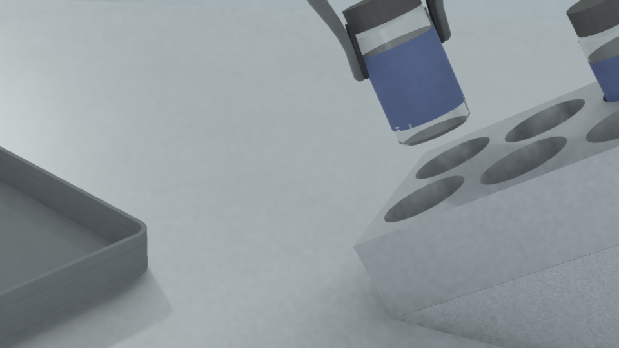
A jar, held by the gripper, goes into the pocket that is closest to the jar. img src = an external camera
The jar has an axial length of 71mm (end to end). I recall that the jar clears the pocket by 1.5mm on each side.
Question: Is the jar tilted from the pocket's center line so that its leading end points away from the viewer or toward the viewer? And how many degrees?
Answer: toward, 0.7°
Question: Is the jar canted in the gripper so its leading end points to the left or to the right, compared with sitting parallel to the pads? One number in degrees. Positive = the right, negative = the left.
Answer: 0.0
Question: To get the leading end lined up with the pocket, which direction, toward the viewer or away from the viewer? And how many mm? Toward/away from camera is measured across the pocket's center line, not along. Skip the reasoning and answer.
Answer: away, 9 mm
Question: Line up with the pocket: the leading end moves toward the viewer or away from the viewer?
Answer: away
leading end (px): (435,130)
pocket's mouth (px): (452,157)
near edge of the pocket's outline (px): (457,166)
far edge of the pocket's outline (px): (448,149)
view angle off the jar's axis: 79.2°
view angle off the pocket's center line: 76.9°
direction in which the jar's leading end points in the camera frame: [0.41, 0.89, 0.18]
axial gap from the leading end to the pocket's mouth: 18 mm
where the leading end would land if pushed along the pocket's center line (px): (452,162)
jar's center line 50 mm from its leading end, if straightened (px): (387,40)
